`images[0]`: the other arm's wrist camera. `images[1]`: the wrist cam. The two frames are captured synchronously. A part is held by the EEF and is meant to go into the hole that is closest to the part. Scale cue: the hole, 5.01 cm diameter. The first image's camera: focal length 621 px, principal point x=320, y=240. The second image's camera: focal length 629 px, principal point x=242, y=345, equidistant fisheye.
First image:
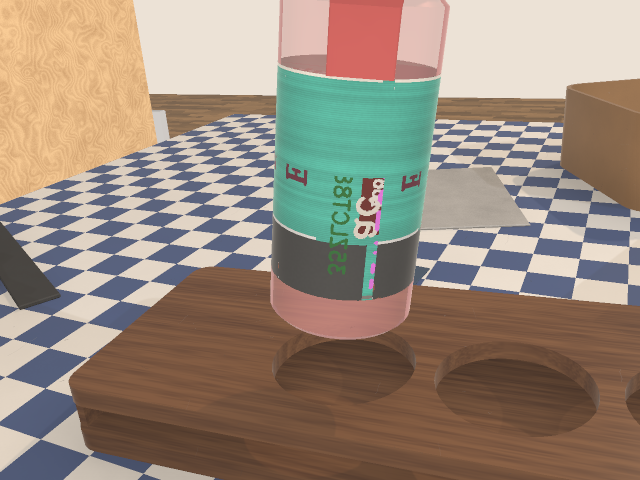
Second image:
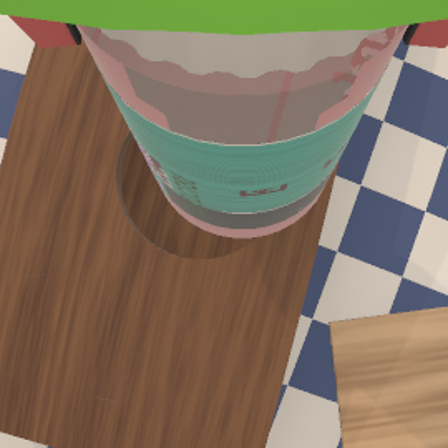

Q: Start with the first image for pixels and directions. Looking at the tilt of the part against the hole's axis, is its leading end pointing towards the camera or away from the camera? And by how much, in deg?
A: 0.7° away
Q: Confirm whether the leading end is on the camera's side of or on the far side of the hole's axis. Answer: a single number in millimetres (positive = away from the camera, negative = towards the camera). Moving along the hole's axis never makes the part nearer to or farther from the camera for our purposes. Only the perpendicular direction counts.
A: -12.1
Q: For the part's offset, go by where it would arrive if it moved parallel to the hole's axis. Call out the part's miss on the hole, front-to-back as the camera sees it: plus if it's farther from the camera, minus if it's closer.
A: -12.1 mm
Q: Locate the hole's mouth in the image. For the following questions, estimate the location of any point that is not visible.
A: x=343, y=360
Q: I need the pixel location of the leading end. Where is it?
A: x=339, y=305
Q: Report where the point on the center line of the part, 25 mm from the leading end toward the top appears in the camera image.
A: x=345, y=231
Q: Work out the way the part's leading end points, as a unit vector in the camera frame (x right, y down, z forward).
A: [-0.06, 0.92, 0.39]
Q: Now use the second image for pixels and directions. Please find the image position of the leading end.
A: x=242, y=153
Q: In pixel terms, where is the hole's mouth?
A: x=200, y=173
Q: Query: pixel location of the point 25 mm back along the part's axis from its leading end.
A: x=242, y=118
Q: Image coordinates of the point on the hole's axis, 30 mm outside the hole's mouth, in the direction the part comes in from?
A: x=192, y=156
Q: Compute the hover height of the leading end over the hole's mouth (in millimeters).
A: 28.3
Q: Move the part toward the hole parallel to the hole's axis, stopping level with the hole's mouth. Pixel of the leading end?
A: x=242, y=170
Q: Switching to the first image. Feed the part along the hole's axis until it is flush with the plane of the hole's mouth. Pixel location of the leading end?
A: x=344, y=380
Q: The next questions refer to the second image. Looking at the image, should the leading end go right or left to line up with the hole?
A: Left
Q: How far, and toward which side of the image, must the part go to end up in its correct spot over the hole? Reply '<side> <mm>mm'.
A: left 12.1mm
